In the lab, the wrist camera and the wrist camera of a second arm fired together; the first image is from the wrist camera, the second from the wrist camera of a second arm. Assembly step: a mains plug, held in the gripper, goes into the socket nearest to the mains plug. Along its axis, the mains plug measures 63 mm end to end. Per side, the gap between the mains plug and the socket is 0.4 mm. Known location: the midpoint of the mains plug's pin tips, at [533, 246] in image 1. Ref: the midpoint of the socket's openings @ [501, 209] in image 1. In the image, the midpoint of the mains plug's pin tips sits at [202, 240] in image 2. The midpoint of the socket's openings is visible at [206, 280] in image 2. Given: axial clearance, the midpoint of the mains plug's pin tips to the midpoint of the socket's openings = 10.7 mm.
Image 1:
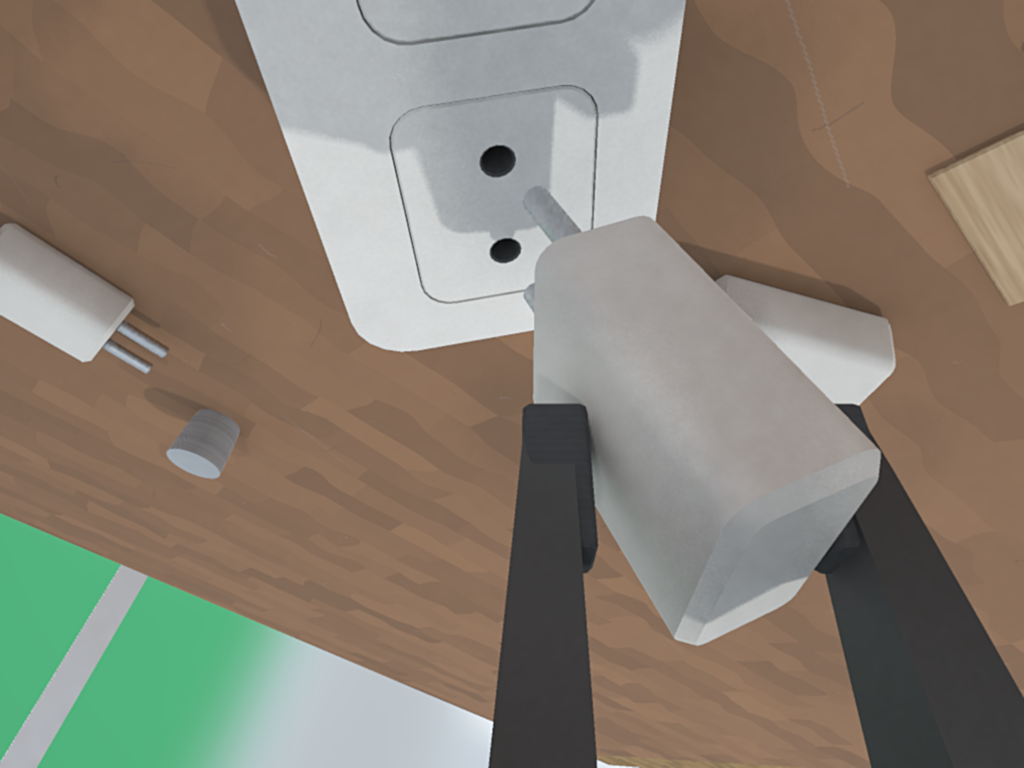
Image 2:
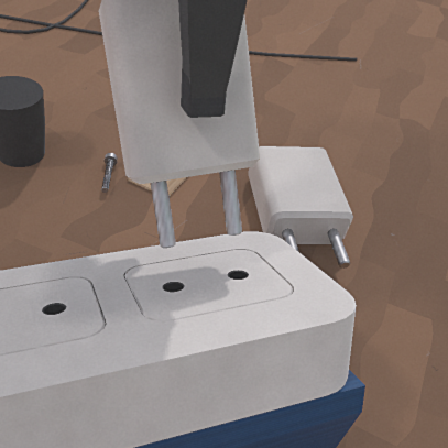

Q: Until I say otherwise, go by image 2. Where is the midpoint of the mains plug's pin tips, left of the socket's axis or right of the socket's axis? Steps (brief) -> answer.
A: Tip at [202, 240], socket at [206, 280]
Gap along the axis ≈ 10.7 mm
Pushed straight in, it lands at [203, 275]
Its miss has a component of 3.1 px left
Scale that way ≈ 3.58 px/mm
Offset = 3.1 / 3.58 = 0.9 mm
Answer: Left
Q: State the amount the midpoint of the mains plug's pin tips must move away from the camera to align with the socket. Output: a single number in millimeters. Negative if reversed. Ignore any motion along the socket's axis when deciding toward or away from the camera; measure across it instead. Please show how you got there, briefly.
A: Image 2: tip at [202, 240], socket at [206, 280]
Image 1: tip at [533, 246], socket at [501, 209]
Let g be the gap along the axis, d the offset away from image 2's camera, and s the offset to the right in image 2
s ≈ -0.9 mm
In image 2 it looks 11.0 mm out along the axis: 0.89 g + 0.46 d = 11.0
In image 1 it looks 3.4 mm across the axis (right is positive): 0.89 d - 0.46 s = 3.4
Solving: g = 10.6 mm, d = 3.4 mm
Answer: -3.4
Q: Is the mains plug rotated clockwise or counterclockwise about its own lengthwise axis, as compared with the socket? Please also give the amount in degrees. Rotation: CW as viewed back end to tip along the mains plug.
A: Clockwise, 3°
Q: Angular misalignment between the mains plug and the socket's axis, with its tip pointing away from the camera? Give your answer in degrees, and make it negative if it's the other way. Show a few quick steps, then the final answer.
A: If it were straight, the mains plug would be seen about 67° from end-on
It's seen about 79° from end-on
Its back end leans 79 - 67 = 12° farther from the camera, so its tip points closer to the camera
Answer: -12
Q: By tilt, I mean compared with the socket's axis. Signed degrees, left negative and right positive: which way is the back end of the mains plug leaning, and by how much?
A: -6°
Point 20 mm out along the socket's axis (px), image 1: [523, 287]
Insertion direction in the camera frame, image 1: [-0.18, -0.77, 0.61]
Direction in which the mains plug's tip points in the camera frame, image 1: [-0.40, -0.69, 0.61]
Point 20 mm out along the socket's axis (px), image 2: [204, 212]
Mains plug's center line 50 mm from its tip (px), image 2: [175, 46]
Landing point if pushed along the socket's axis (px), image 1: [521, 207]
